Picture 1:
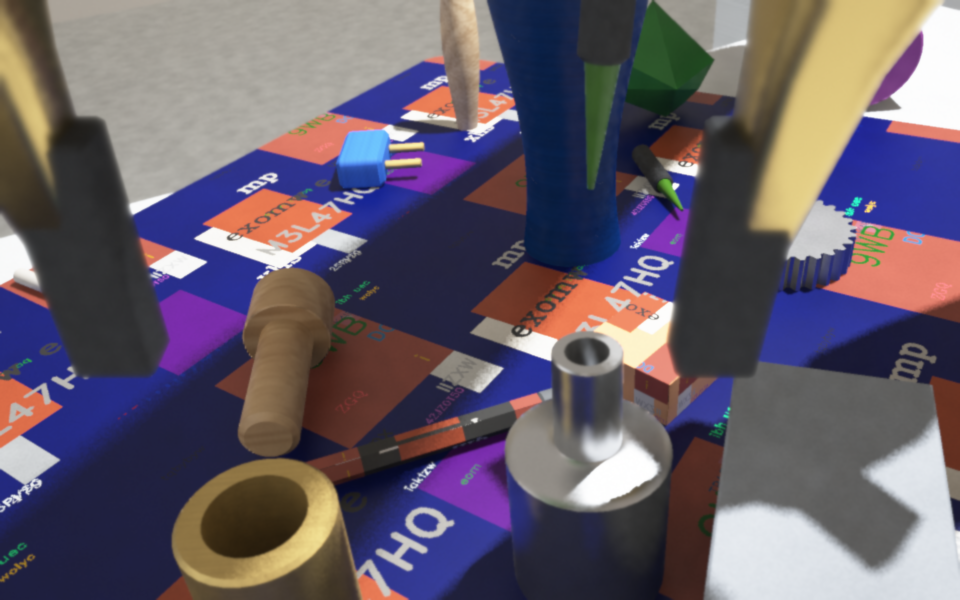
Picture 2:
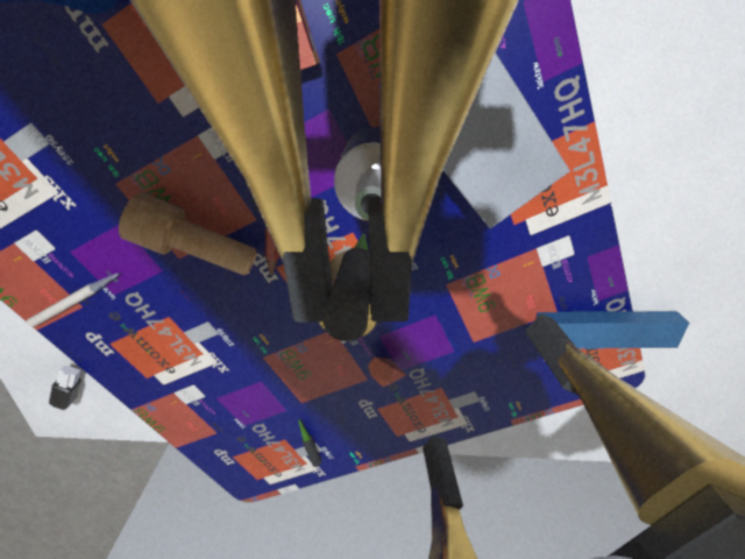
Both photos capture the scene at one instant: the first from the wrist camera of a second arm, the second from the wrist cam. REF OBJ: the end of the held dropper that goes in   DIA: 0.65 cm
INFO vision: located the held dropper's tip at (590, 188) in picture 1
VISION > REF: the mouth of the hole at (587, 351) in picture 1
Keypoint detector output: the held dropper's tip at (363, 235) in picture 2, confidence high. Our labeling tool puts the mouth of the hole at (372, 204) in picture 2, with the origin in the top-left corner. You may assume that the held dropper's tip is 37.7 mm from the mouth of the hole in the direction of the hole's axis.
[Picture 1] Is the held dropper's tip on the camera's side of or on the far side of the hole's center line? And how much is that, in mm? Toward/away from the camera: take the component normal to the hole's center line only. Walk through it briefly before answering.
Picture 1: tip at (590, 188), hole at (587, 351)
Picture 2: tip at (363, 235), hole at (372, 204)
Let g be the gap along the axis, d the offset away from picture 1's camera, and s the offset to the right in picture 1
s ≈ 0.8 mm
In picture 1 it looks 31.4 mm out along the axis: 0.79 g + 0.62 d = 31.4
In picture 2 it looks -2.0 mm across the axis (right is positive): -0.86 d + 0.51 s = -2.0
Solving: g = 37.5 mm, d = 2.8 mm
Final answer: 2.8 mm to the far side
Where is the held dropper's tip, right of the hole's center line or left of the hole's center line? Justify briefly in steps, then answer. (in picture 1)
Tip at (590, 188), hole at (587, 351)
Gap along the axis ≈ 37.7 mm
Pushed straight in, it lands at (590, 343)
Its miss has a component of 3.8 px right
Scale that way ≈ 4.65 px/mm
Offset = 3.8 / 4.65 = 0.8 mm
Final answer: right
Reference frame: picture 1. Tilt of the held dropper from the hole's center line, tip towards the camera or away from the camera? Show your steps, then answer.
If it were straight, the held dropper would be seen about 63° from end-on
It's seen about 67° from end-on
Its rear end leans 67 - 63 = 4° away from the camera, so its tip points towards the camera
Final answer: towards
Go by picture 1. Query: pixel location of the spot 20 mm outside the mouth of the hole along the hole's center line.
(586, 273)
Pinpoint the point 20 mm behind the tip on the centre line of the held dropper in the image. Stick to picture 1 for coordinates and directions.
(600, 85)
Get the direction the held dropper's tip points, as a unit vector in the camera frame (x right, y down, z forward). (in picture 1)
[-0.02, 0.86, 0.51]
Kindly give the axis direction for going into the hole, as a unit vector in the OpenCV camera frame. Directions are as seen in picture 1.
[0.08, 0.82, 0.56]
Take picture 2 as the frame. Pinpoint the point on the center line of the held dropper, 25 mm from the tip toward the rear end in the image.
(358, 261)
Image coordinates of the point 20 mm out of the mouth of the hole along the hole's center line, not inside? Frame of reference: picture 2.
(370, 222)
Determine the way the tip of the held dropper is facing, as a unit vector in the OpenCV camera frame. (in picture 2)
[0.02, -0.42, 0.91]
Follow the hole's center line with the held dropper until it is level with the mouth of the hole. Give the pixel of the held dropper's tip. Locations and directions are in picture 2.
(367, 199)
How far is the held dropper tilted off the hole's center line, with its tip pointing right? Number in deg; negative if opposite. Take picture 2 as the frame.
1
